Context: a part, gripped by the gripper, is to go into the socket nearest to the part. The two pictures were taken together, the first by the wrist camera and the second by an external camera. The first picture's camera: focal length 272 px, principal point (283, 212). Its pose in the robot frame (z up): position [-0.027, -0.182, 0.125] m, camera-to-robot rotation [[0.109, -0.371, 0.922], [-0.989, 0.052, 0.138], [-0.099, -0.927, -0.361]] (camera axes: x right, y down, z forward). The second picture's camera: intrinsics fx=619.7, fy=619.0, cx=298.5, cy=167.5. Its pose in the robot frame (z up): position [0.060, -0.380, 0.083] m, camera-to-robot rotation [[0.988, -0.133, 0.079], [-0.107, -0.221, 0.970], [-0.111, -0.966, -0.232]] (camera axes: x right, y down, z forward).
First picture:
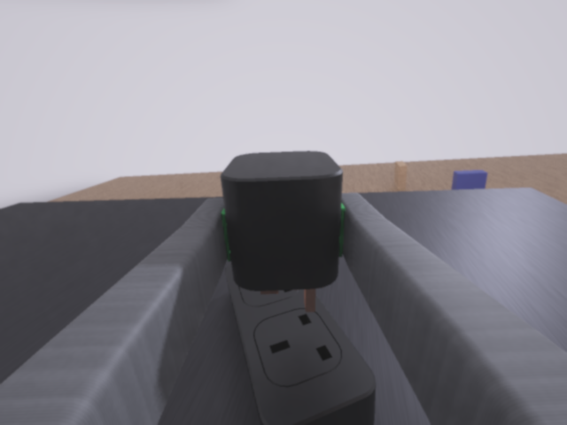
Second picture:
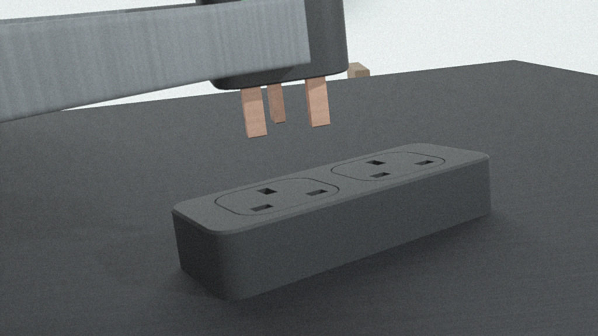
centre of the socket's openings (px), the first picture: (295, 341)
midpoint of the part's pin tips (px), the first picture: (286, 291)
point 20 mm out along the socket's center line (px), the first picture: (291, 307)
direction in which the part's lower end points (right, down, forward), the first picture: [0.04, 0.92, 0.38]
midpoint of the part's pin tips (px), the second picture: (282, 125)
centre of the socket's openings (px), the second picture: (276, 194)
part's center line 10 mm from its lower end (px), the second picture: (279, 97)
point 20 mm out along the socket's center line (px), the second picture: (269, 140)
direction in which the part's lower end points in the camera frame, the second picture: [0.12, 0.95, 0.30]
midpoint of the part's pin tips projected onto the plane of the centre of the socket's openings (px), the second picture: (290, 191)
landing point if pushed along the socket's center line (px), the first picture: (291, 332)
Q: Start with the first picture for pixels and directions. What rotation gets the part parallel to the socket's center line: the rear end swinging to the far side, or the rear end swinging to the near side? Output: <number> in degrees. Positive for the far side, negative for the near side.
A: 1
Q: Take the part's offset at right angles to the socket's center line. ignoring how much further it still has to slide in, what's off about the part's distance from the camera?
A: it's too far
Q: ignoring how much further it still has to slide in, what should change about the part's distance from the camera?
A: make it closer
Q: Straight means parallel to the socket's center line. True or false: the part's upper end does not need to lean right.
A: true
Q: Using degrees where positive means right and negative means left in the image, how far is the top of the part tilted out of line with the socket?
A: 4°
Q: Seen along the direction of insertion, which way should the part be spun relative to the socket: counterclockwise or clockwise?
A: It should be spun counterclockwise.
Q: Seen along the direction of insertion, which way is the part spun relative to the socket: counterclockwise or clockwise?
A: It's spun clockwise.
